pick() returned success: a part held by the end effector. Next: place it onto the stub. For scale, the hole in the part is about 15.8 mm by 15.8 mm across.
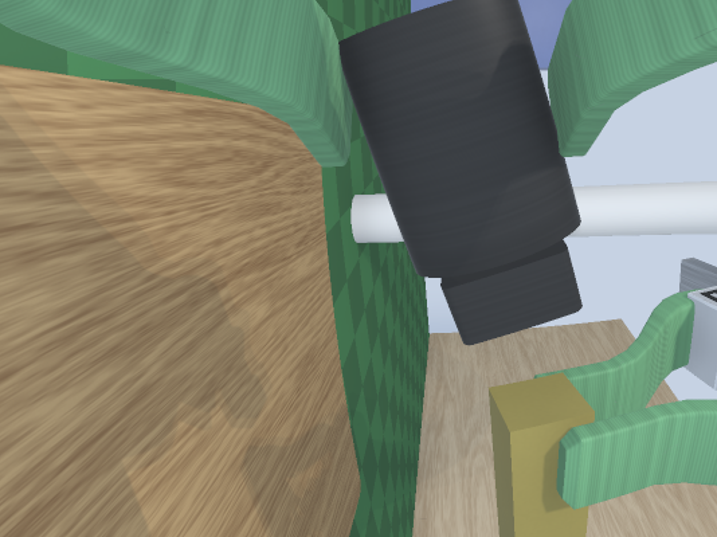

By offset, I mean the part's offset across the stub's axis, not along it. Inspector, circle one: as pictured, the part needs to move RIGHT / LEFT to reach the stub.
Right

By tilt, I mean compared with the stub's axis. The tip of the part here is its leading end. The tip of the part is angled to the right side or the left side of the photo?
It is angled to the right side.

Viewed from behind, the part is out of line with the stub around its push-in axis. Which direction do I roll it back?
Counterclockwise

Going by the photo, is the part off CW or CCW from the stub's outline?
It's off 10° CW.

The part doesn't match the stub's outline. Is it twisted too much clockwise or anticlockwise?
clockwise

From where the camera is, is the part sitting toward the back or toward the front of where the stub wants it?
back

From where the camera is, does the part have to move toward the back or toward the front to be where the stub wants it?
front

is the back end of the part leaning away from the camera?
no

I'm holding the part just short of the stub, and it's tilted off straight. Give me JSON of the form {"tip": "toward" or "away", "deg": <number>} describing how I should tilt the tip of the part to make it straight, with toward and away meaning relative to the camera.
{"tip": "toward", "deg": 9}

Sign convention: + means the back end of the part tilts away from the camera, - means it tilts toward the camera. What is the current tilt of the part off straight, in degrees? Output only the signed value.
-9
